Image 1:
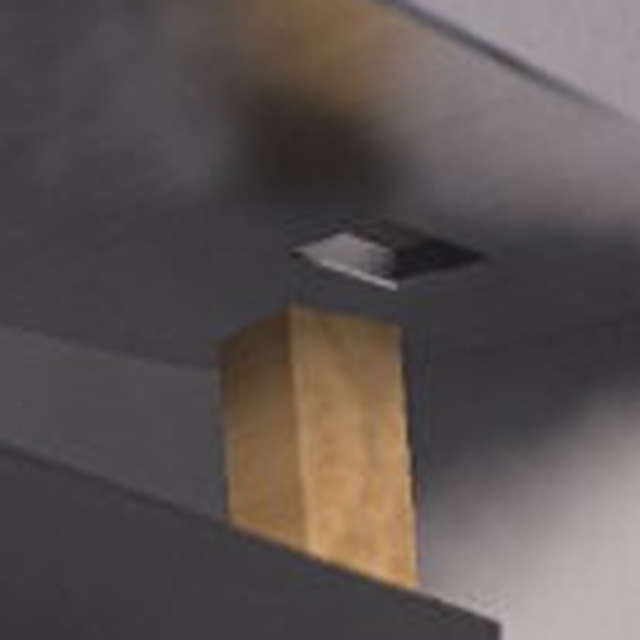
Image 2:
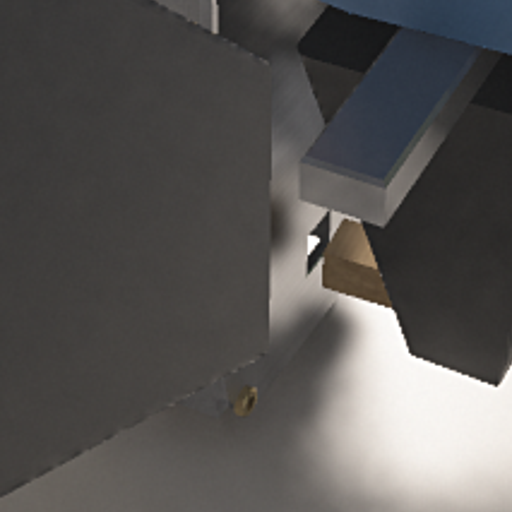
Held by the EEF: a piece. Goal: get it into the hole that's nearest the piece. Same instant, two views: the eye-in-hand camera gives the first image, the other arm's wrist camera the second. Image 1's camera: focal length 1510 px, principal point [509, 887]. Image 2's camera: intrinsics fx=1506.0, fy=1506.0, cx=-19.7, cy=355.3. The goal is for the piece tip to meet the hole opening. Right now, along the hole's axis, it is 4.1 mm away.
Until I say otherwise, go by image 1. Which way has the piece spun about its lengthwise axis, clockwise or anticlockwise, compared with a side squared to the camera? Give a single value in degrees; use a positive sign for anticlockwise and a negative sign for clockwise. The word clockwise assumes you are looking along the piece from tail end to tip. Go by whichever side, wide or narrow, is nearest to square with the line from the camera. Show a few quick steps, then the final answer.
Across its tip, its midline runs from [251, 324] to [359, 343]
Square to the camera, that would run from [241, 336] to [372, 331]
So it's rolled about 36° clockwise
=> -36
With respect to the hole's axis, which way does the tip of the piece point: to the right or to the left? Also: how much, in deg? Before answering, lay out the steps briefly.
Tip at [306, 334]
10 mm back along its center line: [320, 507]
If it were straight, that would be at [307, 508]
The difference has a component of 13.4 px to the right
At about 17.2 px/mm, that's 13.4 / 17.2 = 0.8 mm
Its tail end leans asin(0.8 / 10) = 5° that way, so its tip points to the left
=> 5° left
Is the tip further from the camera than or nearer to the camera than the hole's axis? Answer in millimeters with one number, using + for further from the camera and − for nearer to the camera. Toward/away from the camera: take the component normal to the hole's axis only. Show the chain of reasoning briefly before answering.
Image 1: tip at [306, 334], hole at [390, 256]
Image 2: tip at [332, 252], hole at [319, 241]
Let g be the gap along the axis, d the offset away from image 1's camera, and s the offset to the right in image 1
s ≈ -4.8 mm
In image 1 it looks 4.3 mm out along the axis: 0.95 g + 0.31 d + 0.01 s = 4.3
In image 2 it looks 1.0 mm across the axis (down is positive): 1.0 d + 0.09 s = 1.0
Solving: g = 4.1 mm, d = 1.4 mm
=> +1.4
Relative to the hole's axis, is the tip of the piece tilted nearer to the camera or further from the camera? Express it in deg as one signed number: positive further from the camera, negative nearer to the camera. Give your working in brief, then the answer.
Tip at [306, 334]
10 mm back along its center line: [320, 507]
If it were straight, that would be at [307, 508]
The difference has a component of 0.7 px nearer to the camera
At about 2.92 px/mm, that's 0.7 / 2.92 = 0.2 mm
Its tail end leans asin(0.2 / 10) = 1° that way, so its tip points further from the camera
=> +1
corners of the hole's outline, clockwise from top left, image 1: [293, 254], [387, 221], [487, 258], [393, 286]
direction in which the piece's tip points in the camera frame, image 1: [-0.07, -1.00, -0.06]
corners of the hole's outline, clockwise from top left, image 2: [332, 206], [330, 246], [307, 275], [308, 236]
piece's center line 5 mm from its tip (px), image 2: [364, 262]
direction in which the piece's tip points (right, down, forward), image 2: [-0.85, -0.32, 0.42]
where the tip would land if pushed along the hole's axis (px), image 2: [307, 244]
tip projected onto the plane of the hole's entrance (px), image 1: [306, 261]
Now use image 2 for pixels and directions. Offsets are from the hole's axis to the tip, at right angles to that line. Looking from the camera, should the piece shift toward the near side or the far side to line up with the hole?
Far side
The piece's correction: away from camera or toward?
Away from the camera.
